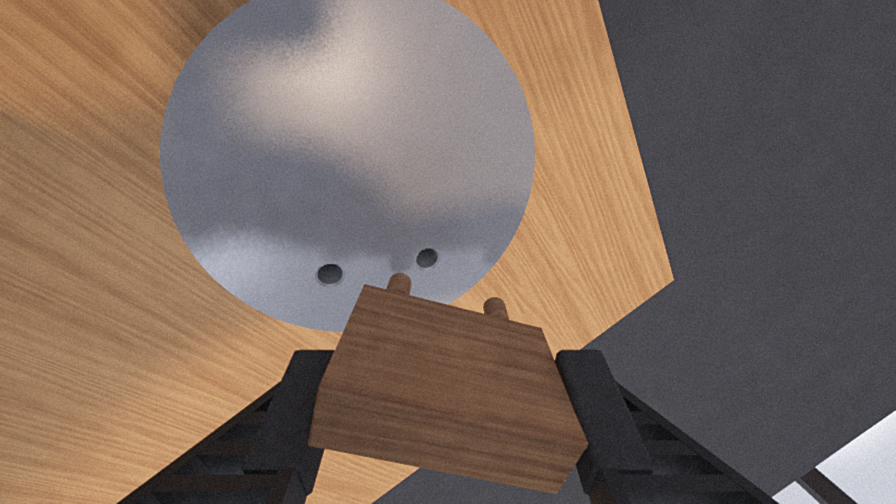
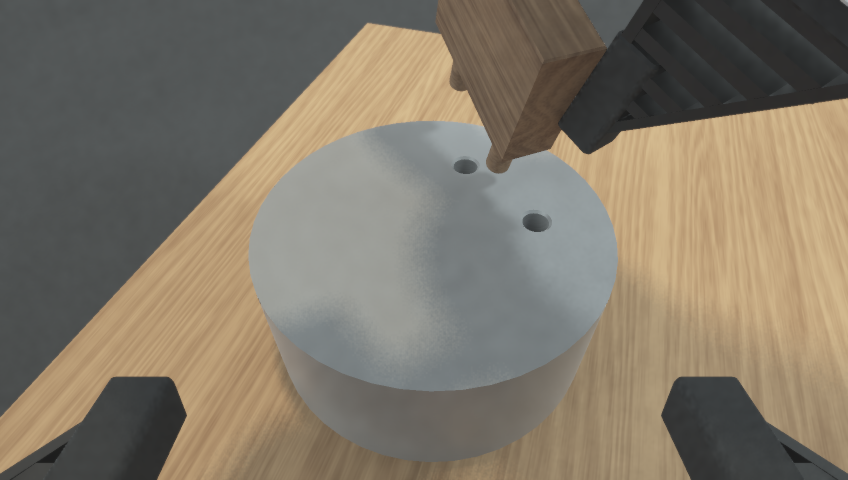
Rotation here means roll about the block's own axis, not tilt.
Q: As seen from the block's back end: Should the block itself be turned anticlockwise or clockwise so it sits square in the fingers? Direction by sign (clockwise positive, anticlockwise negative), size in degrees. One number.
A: -16
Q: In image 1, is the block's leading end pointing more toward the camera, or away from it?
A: away
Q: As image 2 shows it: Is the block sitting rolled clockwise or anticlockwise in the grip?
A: clockwise
